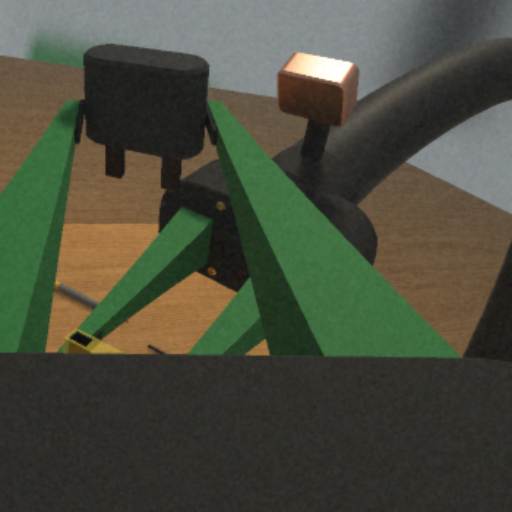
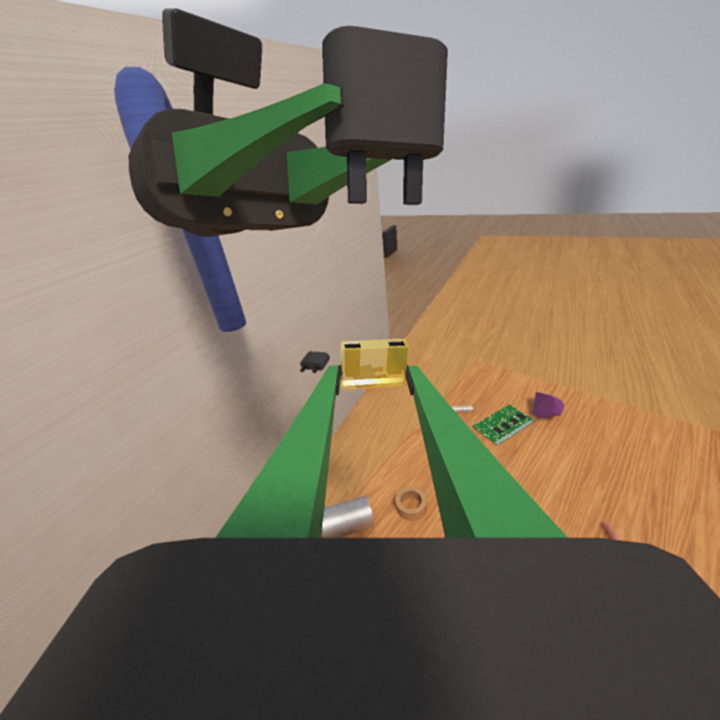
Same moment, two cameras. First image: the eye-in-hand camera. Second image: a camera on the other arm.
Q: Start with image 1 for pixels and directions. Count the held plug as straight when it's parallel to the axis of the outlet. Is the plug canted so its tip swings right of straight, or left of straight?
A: Right
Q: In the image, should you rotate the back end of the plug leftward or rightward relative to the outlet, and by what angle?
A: Rightward, 7°
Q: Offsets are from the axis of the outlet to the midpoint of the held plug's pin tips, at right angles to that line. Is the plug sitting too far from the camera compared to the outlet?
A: Yes
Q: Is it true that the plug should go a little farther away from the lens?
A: No
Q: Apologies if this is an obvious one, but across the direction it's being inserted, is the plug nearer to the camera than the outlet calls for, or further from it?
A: further
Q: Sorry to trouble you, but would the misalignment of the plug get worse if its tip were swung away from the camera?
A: Yes
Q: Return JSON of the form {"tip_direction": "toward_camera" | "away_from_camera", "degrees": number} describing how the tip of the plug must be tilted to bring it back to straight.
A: {"tip_direction": "toward_camera", "degrees": 14}
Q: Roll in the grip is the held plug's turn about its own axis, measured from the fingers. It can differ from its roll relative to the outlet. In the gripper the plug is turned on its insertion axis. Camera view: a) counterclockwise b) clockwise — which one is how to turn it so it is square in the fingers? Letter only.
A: a
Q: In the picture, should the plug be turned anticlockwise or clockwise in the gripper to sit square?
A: anticlockwise
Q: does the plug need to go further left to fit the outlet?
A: yes
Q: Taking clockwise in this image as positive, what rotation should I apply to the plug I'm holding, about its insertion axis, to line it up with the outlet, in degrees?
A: +8°
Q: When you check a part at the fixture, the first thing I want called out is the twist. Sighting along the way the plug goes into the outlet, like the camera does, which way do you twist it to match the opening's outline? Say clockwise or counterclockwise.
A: clockwise
